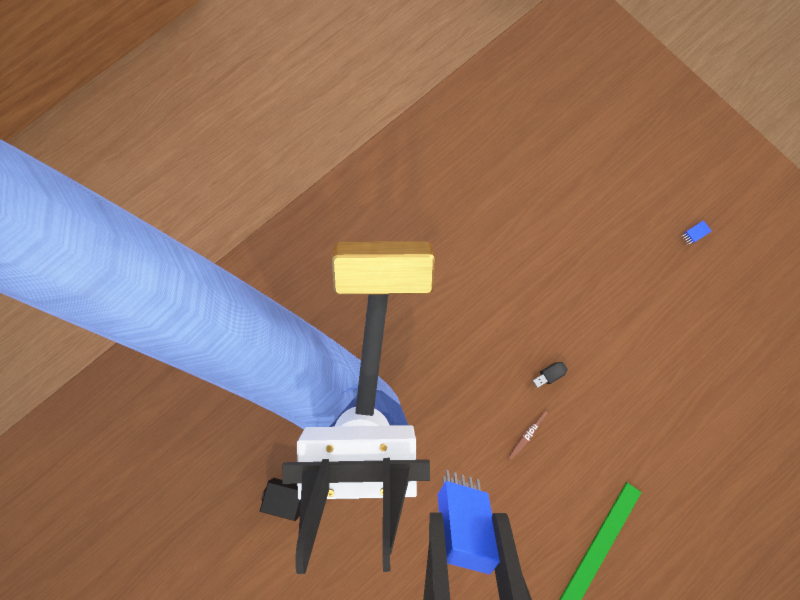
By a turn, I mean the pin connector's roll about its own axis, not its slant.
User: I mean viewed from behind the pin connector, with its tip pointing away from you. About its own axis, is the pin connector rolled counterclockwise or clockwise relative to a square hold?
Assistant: clockwise

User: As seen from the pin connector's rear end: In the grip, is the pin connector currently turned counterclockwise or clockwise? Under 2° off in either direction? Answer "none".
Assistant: clockwise

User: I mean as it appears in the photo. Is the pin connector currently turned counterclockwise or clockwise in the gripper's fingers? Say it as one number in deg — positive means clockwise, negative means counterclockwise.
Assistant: 21.5
